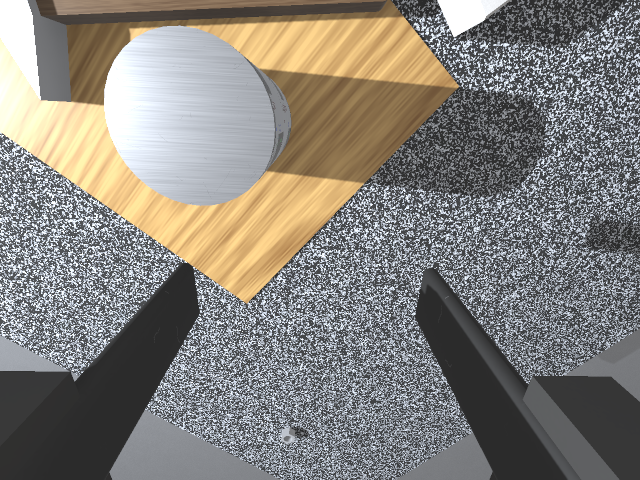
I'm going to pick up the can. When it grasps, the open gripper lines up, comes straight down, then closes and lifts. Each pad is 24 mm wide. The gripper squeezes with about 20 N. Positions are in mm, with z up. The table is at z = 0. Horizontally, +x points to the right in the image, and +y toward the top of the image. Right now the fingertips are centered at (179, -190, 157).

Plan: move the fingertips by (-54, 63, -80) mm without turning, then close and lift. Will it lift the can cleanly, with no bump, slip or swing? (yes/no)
yes

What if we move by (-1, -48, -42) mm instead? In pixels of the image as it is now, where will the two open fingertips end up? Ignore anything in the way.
(235, 323) and (381, 325)

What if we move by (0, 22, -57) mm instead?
(229, 196) and (388, 200)

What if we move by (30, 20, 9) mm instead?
(271, 252) and (525, 258)

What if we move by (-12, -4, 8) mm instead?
(156, 313) and (390, 317)
